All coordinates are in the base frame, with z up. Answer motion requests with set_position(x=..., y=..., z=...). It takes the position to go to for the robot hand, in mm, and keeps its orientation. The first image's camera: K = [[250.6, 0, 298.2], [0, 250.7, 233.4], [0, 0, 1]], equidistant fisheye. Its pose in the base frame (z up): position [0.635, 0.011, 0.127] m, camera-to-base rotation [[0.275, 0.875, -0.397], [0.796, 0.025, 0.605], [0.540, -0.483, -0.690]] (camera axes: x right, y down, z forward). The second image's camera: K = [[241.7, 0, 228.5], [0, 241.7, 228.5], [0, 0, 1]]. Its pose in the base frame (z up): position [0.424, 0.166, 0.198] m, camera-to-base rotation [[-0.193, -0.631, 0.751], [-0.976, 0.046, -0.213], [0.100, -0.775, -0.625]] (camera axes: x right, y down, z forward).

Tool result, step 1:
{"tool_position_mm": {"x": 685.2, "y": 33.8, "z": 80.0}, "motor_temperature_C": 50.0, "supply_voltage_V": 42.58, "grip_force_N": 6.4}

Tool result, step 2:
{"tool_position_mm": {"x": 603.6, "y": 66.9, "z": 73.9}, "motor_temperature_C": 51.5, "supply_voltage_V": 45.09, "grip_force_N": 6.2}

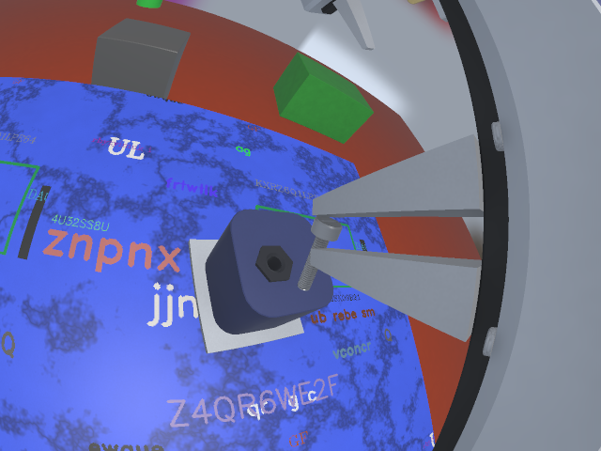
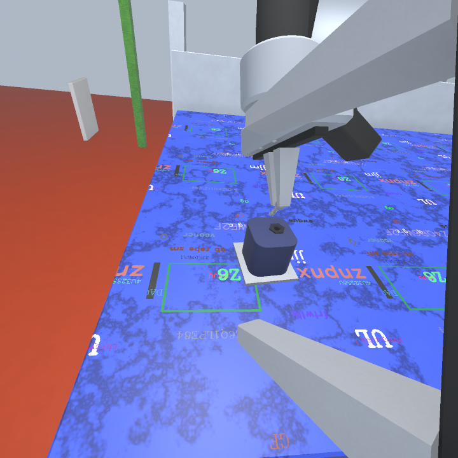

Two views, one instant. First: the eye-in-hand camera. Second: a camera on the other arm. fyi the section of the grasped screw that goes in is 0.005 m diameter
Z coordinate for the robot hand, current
73.9
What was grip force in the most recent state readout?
6.2 N
